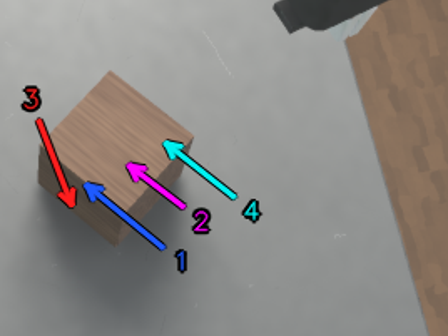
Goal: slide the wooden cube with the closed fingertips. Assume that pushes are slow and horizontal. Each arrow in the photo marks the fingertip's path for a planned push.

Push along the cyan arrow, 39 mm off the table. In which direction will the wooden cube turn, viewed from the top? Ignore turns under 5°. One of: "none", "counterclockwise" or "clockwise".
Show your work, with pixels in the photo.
The push goes from (233, 196) to (166, 143).
In the photo, it goes mostly left.
The center of mass is at (113, 160). Projected to the push's height, it's at (114, 154).
The push's line passes above the center of mass.
Pushing left, above the center of mass, turns it counterclockwise.
Answer: counterclockwise
